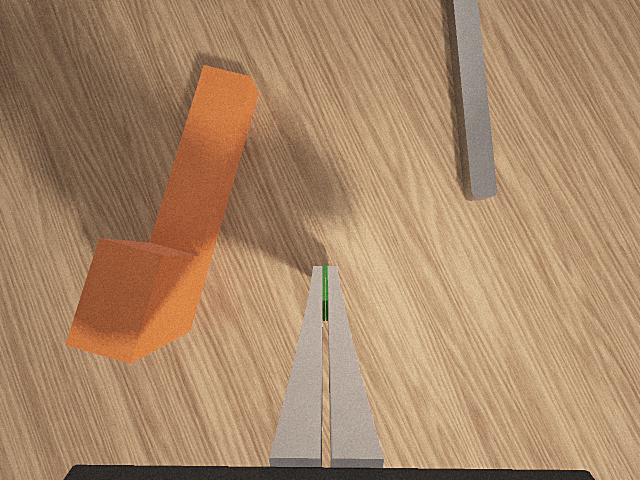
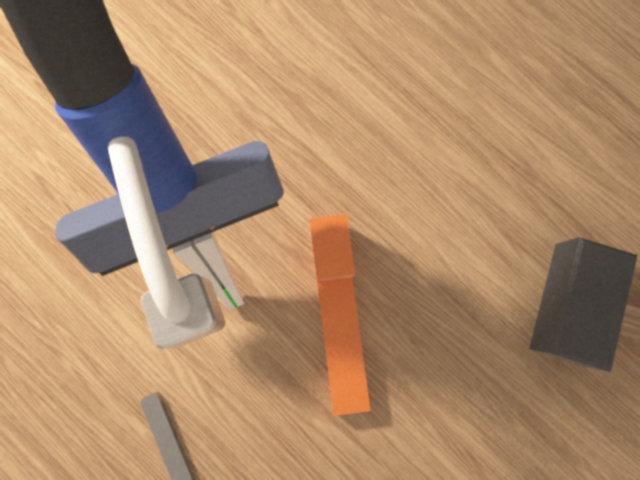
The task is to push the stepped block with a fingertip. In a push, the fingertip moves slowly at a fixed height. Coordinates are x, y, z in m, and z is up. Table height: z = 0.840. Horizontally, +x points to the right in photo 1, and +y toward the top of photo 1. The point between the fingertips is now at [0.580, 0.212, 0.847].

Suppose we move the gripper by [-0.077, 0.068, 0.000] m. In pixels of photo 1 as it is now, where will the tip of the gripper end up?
[200, 163]

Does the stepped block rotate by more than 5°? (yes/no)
yes

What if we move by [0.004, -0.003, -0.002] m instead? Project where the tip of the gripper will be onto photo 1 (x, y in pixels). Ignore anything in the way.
[331, 279]

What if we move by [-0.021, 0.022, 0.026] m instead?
[282, 232]
